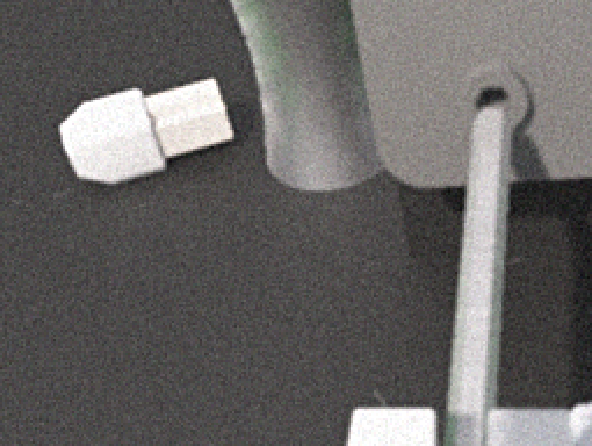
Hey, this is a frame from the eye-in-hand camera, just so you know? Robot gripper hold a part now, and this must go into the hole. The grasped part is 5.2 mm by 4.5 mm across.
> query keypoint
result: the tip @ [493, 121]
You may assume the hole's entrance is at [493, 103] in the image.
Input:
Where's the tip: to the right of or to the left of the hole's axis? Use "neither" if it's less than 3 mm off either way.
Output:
neither
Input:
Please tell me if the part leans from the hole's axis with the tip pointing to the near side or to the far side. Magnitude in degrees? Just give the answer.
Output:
Near side, 2.8°
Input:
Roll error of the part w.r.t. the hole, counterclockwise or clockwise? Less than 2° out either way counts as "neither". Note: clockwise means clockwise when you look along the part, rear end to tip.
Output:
Clockwise
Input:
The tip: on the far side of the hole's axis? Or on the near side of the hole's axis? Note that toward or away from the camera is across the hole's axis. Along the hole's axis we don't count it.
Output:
Near side
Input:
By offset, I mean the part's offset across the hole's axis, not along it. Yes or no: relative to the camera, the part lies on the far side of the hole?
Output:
No
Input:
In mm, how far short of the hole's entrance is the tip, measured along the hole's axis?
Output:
5.4 mm
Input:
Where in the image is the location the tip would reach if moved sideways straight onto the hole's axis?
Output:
[493, 125]
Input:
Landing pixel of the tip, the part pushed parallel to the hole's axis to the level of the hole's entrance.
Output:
[492, 98]
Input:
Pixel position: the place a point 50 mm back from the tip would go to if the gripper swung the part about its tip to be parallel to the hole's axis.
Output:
[494, 395]
